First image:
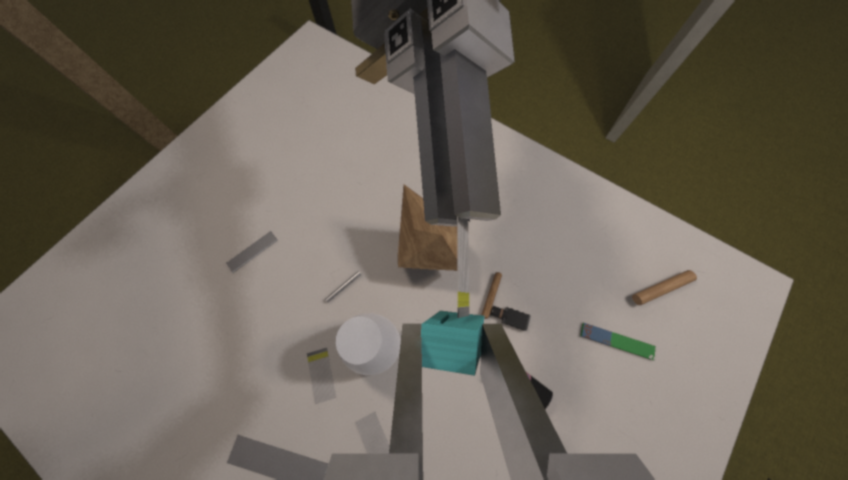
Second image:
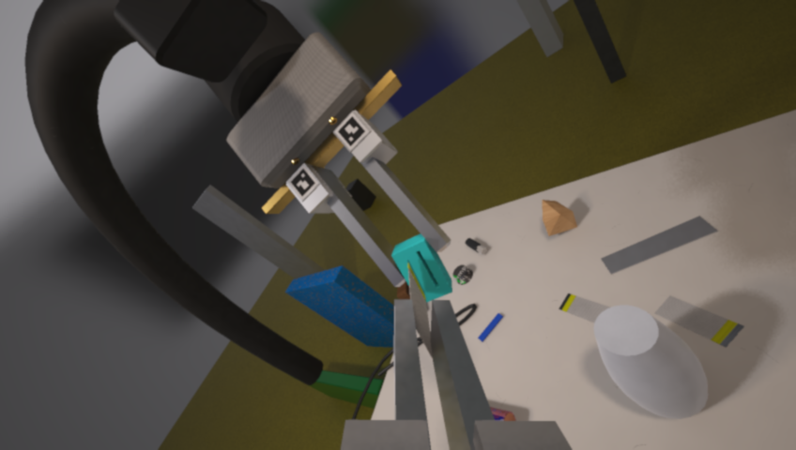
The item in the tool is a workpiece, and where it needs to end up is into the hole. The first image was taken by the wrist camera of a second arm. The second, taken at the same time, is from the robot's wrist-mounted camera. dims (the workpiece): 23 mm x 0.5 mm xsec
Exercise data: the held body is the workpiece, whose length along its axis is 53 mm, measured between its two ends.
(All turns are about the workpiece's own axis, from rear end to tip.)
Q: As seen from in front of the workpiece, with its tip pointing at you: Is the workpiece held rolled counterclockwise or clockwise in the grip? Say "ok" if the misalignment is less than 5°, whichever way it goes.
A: clockwise

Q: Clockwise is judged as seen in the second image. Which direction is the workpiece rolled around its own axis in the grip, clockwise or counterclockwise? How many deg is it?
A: 26° counterclockwise

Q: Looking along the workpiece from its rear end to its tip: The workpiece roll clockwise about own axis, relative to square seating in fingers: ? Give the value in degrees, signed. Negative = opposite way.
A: -26
